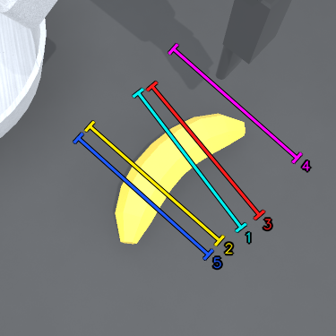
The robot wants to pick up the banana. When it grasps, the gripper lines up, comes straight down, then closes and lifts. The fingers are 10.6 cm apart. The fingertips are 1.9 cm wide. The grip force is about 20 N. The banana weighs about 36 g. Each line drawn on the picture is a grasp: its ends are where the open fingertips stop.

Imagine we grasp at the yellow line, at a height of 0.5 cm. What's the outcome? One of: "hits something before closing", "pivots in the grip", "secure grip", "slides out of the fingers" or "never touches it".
secure grip
